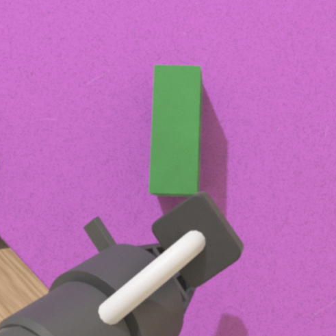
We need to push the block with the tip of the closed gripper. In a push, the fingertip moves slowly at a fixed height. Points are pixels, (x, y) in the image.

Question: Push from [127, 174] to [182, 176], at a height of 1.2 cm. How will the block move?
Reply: It slides, and turns counterclockwise by about 25° (seen from above).
